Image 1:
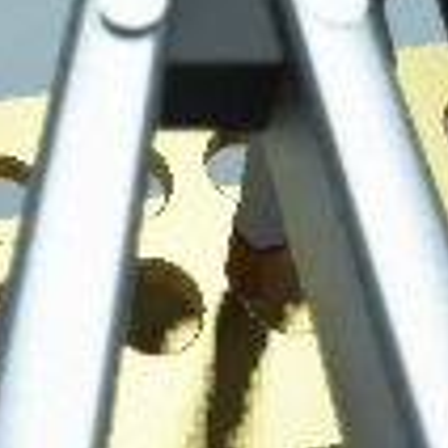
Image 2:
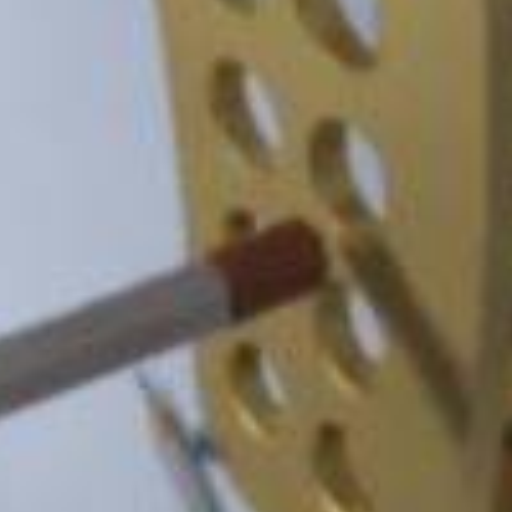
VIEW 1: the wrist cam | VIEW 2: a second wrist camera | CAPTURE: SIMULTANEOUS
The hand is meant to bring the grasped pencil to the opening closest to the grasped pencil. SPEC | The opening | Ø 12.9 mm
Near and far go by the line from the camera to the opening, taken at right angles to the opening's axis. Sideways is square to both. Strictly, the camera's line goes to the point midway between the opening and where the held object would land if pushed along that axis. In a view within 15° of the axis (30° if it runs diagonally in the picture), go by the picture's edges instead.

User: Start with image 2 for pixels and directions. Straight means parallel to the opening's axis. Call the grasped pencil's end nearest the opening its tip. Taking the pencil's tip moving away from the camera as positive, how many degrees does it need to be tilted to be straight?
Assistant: 3°

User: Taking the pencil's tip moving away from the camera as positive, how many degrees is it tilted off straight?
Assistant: -3°

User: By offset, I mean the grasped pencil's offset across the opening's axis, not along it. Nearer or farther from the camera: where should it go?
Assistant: nearer

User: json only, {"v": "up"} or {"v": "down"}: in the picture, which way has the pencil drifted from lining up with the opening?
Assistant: {"v": "down"}

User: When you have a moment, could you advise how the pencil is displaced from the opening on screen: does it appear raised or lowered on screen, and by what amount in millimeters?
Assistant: Lowered, 4.7 mm

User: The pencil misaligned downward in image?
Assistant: Yes
